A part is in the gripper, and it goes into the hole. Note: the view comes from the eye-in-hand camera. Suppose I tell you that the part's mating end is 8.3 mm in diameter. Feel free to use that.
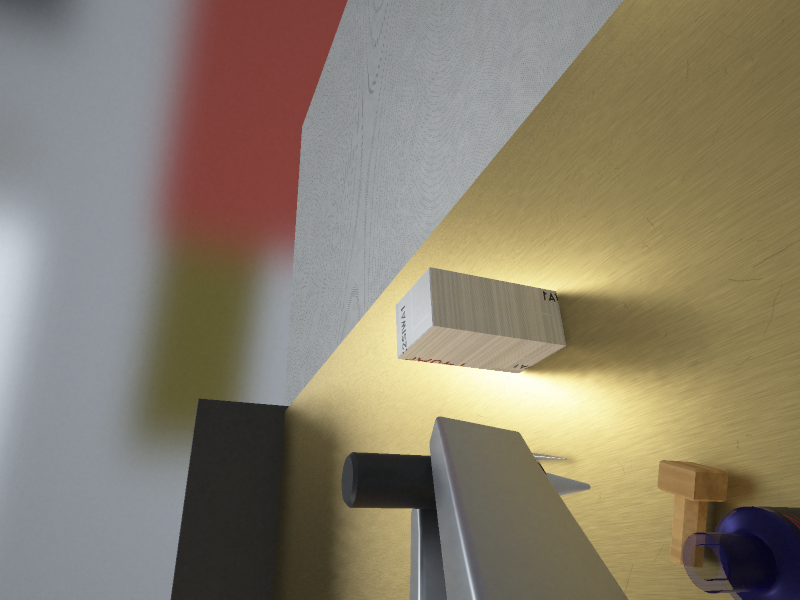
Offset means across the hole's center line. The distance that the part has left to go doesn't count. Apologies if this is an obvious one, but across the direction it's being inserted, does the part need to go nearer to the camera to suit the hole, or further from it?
nearer

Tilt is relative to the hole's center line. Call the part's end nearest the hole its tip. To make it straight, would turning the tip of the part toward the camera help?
No

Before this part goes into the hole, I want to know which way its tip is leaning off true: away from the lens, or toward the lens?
Toward the lens

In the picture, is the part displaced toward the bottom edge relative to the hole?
No

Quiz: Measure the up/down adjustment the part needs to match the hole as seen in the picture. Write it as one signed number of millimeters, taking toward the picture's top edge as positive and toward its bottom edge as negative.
-19 mm

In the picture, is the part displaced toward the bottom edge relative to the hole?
No
